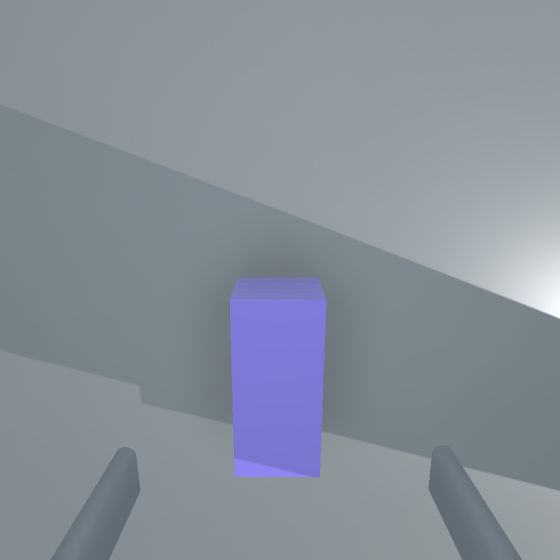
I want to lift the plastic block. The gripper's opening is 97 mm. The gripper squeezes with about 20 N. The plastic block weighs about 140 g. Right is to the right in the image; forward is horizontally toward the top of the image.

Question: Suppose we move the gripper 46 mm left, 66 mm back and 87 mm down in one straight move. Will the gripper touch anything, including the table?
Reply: Yes.

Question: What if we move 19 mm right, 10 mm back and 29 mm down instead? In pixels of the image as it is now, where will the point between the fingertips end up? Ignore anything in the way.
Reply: (329, 437)

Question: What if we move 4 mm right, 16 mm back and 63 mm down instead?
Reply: (290, 405)
